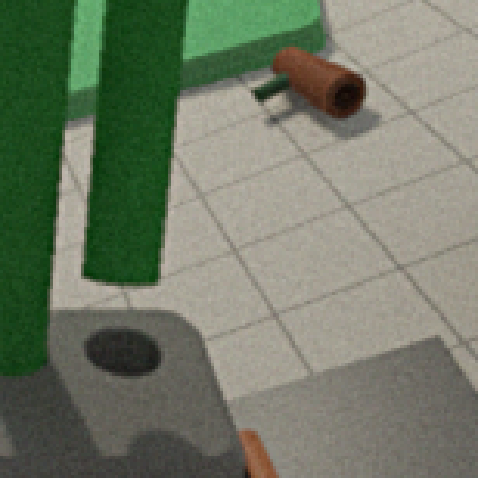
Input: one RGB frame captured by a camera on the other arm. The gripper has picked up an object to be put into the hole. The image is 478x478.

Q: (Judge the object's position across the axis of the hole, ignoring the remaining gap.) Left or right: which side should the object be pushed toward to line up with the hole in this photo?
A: right
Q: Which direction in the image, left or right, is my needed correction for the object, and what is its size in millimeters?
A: Right, 1.6 mm
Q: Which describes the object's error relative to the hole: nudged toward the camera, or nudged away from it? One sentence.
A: It's nudged toward the camera.
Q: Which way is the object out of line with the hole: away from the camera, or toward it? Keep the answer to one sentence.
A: It is out of line toward the camera.
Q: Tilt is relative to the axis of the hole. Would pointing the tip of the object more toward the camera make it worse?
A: Yes
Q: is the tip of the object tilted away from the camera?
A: no
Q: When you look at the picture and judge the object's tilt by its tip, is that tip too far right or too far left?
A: The tip is too far right.
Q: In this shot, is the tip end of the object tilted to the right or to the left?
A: It's tilted to the right.
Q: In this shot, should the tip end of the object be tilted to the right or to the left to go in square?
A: It should be tilted to the left.
